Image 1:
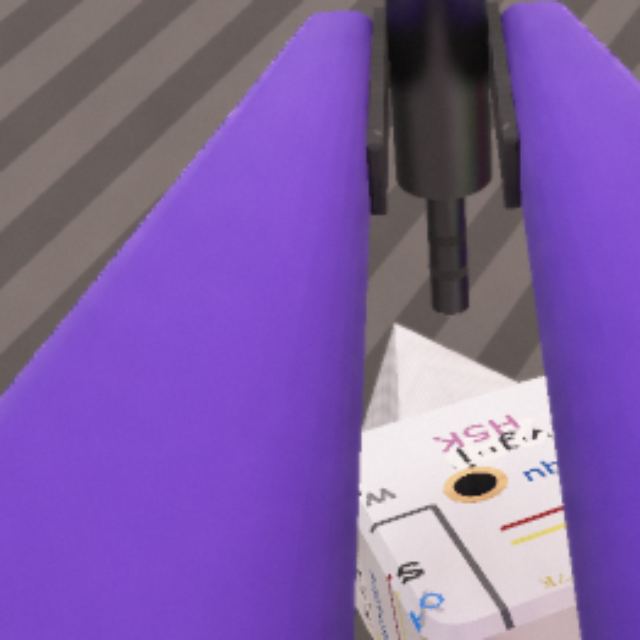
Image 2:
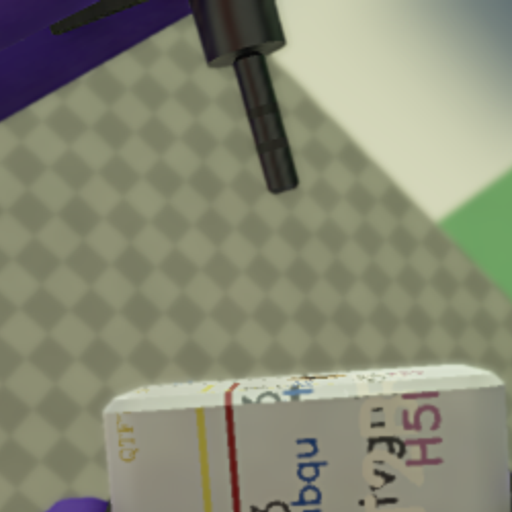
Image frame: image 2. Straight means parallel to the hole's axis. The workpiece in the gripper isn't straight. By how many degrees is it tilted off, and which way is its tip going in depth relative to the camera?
2.4°, tip away from the camera

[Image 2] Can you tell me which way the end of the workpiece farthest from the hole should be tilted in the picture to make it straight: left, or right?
Right

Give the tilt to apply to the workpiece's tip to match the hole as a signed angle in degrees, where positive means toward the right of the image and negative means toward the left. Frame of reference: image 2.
-11.7°

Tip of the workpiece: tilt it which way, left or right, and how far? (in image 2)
11.7° to the left

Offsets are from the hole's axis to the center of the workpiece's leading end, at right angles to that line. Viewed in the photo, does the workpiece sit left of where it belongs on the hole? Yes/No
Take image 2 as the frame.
Yes

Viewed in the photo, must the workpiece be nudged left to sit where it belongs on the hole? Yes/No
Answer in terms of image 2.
No

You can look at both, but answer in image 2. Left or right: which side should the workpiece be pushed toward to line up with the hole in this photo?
right
